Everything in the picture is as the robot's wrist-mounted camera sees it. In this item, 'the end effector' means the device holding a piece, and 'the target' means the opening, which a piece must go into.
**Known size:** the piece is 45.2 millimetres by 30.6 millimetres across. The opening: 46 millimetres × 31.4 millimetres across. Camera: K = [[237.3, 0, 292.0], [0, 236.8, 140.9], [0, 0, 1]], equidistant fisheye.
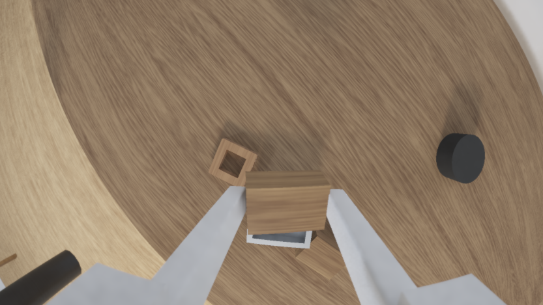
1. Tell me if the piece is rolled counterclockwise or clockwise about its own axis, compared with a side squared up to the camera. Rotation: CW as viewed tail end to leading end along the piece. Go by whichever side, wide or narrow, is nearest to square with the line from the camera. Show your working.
Across its leading end, its midline runs from (246,194) to (317,191)
Square to the camera, that would run from (247,203) to (316,182)
So it's rolled about 17° clockwise
=> clockwise
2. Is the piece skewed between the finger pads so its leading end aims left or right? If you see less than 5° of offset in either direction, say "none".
left
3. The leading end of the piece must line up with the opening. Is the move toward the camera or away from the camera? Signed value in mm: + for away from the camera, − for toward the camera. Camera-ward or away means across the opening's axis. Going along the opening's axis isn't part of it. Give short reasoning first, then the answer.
Leading end at (282,192), opening at (280,225)
Gap along the axis ≈ 45.1 mm
Pushed straight in, it lands at (283,176)
Its miss has a component of 48.9 px toward the camera
Scale that way ≈ 1.13 px/mm
Offset = 48.9 / 1.13 = 43.3 mm
=> 43.3
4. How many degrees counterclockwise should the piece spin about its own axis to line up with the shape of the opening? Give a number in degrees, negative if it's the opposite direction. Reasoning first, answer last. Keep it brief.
Across its leading end, its midline runs from (246,194) to (317,191)
Matched to the opening, that would run from (246,191) to (317,193)
So it's rolled about 4° counterclockwise
=> -4
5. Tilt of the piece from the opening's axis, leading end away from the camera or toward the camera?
toward
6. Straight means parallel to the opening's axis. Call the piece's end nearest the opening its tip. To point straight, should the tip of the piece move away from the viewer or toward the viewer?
away
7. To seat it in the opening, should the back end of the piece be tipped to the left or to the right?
left
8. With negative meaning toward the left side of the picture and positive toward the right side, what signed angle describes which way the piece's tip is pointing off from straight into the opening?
-11°
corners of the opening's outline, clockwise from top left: (254,205), (309,211), (304,243), (252,238)
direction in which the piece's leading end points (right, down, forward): [-0.19, -0.31, 0.93]
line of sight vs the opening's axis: 25°
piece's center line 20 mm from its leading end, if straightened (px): (281,203)
